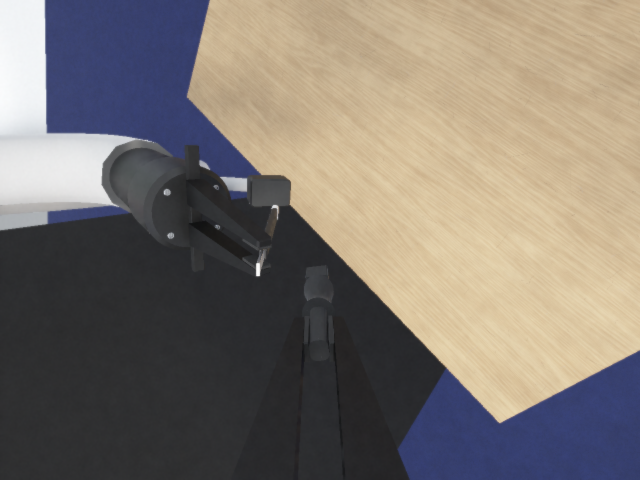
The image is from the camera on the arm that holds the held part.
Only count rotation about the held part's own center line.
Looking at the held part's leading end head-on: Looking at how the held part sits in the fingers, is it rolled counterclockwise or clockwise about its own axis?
Clockwise
